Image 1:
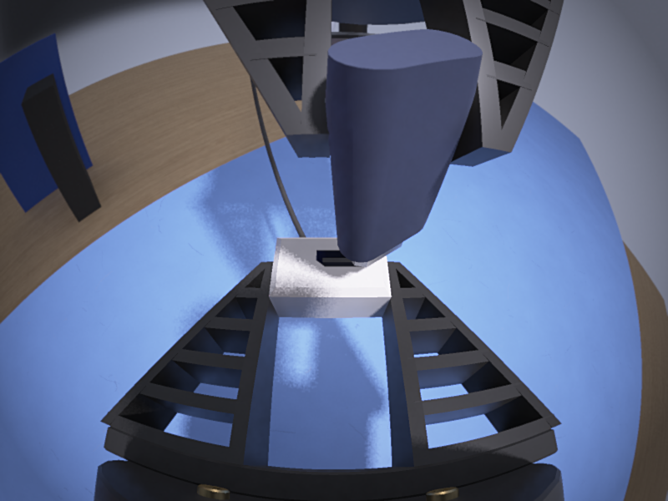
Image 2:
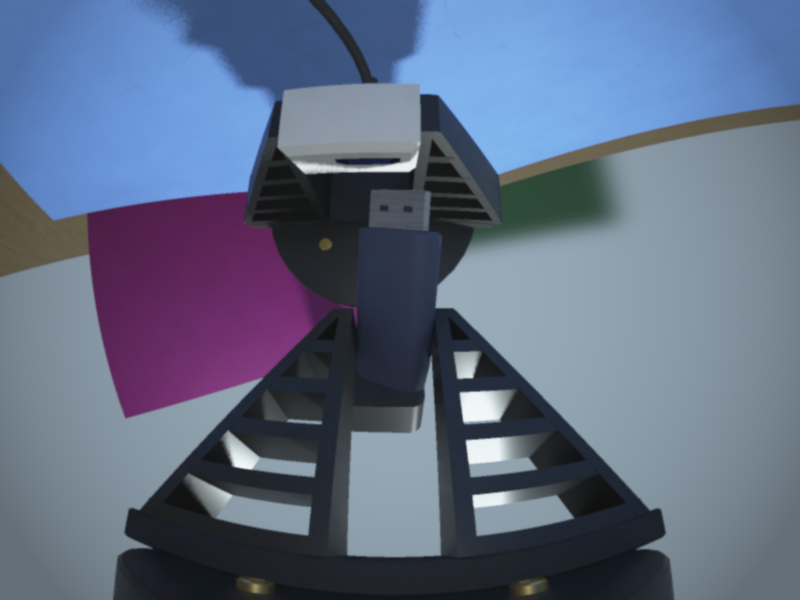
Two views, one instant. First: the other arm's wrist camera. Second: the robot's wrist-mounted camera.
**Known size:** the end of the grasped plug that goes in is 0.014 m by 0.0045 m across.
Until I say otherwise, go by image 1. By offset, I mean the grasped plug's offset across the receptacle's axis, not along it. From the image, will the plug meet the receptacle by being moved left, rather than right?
Yes
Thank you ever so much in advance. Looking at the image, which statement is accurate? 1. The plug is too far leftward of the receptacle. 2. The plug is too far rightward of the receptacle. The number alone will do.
2
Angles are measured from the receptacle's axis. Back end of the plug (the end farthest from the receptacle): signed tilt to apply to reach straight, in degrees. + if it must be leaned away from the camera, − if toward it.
8.4°
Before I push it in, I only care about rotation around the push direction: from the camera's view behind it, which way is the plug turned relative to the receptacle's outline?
Counterclockwise
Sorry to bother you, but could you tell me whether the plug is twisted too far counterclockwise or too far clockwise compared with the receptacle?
Counterclockwise
